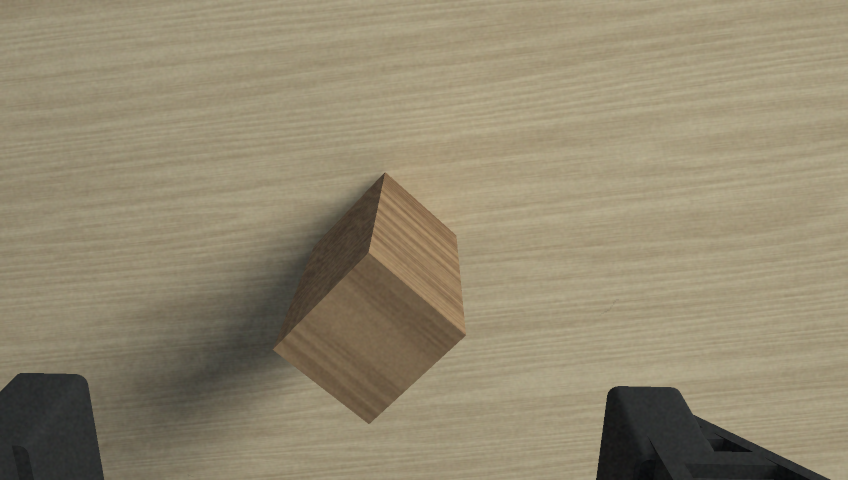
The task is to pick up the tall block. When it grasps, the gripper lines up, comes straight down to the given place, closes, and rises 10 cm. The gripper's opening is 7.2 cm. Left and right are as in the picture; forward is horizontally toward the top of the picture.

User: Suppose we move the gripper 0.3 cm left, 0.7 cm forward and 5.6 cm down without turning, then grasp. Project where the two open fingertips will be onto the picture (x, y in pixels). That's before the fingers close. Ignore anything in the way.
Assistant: (191, 242) and (531, 250)

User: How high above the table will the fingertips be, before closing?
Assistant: 6.0 cm

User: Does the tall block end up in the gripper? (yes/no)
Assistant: no
